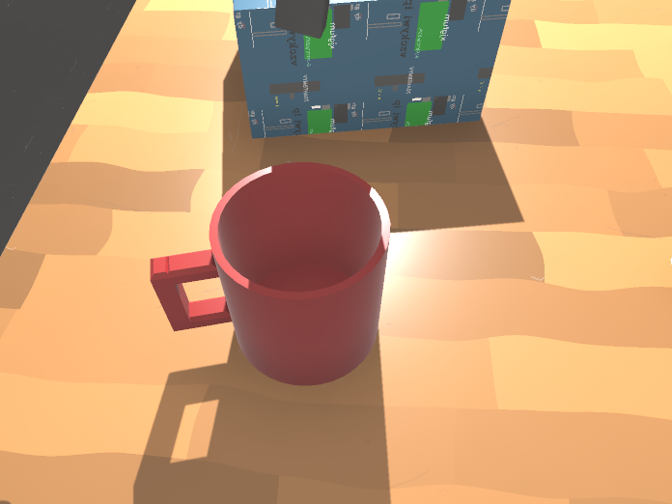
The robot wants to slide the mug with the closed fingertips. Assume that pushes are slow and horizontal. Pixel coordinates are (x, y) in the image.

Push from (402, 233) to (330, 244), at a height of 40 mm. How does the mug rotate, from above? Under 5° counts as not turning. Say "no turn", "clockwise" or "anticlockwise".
anticlockwise
